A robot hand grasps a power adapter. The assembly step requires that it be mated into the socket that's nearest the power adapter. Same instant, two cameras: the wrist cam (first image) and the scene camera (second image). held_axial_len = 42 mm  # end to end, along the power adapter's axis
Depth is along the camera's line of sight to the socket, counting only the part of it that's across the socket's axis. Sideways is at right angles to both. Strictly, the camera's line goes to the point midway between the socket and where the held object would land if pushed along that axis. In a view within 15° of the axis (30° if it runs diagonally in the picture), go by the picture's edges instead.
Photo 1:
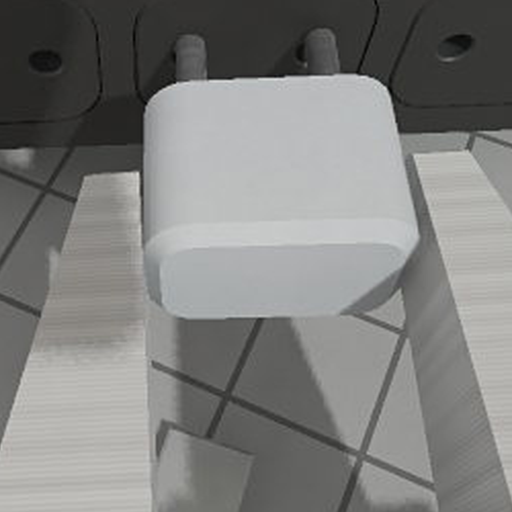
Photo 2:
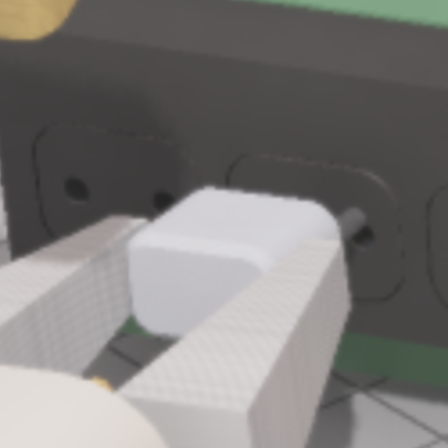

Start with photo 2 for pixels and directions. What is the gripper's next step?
Tilt the power adapter's rear end 5° to the right, pivoting on its tip. Twist it 3° clockwise, as seen from its rear end. Move the power adapter 2.6 mm to the right and 3.0 mm further from the camera. Then slide it straight in.

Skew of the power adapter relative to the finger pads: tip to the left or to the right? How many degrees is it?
2° right
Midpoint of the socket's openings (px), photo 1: [250, 55]
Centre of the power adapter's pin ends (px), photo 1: [254, 40]
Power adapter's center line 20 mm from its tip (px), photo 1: [264, 143]
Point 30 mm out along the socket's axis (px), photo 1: [272, 224]
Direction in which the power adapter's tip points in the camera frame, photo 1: [0.01, -0.86, 0.51]
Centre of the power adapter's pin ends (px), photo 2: [311, 211]
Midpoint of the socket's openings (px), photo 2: [314, 228]
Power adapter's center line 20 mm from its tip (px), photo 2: [259, 250]
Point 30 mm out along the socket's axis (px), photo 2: [244, 301]
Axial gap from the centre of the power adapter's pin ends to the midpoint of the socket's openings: 0.7 mm
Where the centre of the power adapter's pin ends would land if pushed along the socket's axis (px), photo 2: [313, 210]
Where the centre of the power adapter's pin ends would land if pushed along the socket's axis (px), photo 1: [253, 37]
